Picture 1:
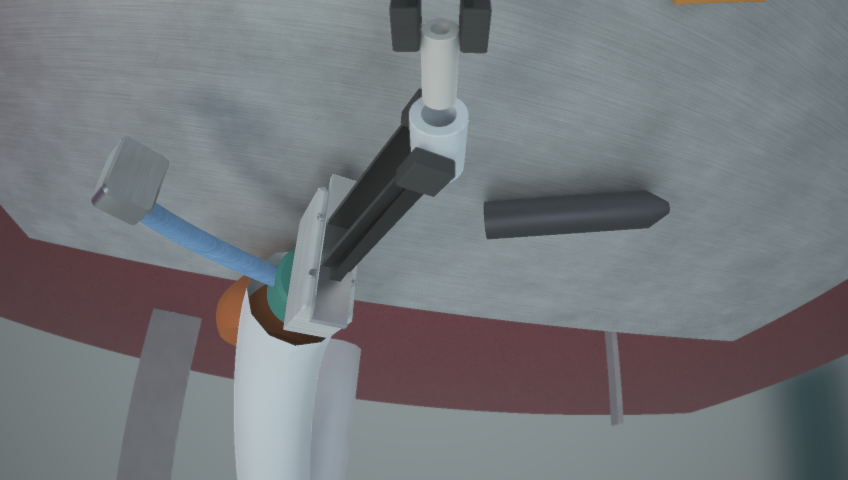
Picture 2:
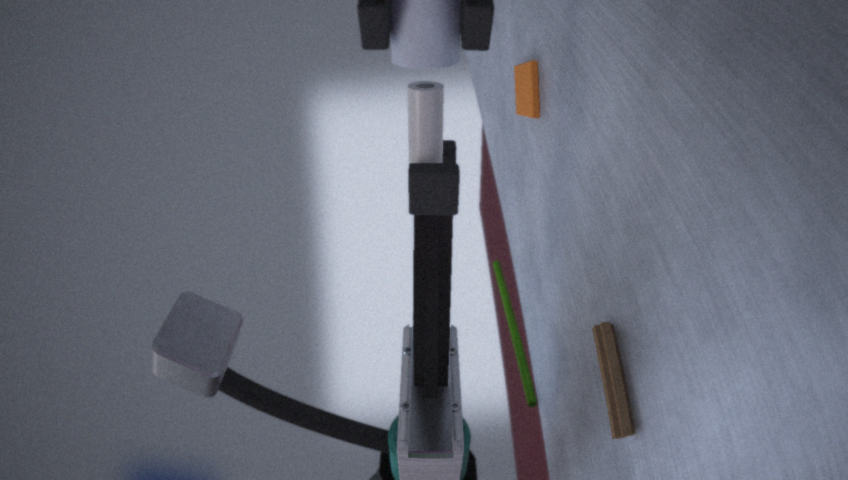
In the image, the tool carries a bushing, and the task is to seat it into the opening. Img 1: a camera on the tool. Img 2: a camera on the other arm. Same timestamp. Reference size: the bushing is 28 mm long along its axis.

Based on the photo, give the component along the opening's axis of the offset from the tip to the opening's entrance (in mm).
8

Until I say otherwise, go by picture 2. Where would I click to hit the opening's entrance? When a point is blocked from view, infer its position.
(425, 61)

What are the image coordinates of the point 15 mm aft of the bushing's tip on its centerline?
(425, 131)

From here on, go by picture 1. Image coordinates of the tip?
(439, 97)

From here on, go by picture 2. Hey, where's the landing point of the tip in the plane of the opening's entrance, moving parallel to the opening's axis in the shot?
(425, 61)

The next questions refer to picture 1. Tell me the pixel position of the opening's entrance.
(438, 113)

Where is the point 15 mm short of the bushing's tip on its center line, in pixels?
(439, 62)

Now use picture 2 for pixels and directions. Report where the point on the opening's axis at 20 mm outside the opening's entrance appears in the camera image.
(425, 123)

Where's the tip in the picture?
(425, 85)

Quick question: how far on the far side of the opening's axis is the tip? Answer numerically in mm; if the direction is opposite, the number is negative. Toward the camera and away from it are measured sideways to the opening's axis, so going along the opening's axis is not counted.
0

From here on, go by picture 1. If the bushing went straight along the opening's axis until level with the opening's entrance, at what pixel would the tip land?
(438, 113)

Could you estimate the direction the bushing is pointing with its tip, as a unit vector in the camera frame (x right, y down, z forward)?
[0.01, 0.45, 0.89]

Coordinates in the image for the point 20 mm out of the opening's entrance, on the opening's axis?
(439, 69)

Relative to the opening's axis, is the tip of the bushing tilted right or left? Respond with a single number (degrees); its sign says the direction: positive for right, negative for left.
0
